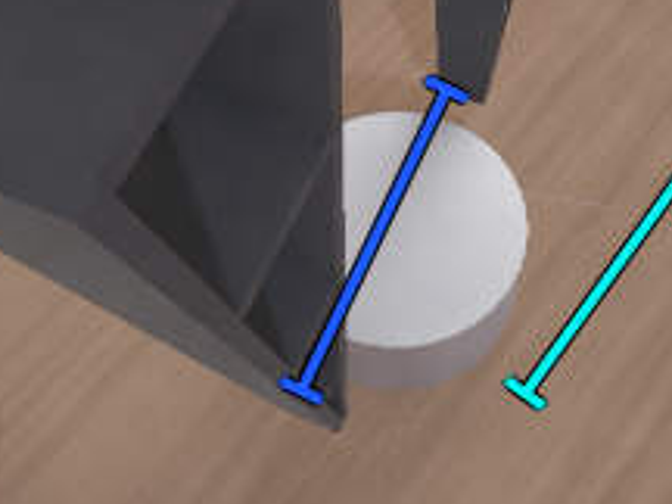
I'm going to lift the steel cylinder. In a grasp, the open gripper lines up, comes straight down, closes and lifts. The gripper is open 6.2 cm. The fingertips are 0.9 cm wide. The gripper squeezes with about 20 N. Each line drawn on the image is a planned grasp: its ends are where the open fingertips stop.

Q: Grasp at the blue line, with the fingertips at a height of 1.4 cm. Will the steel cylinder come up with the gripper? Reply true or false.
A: true
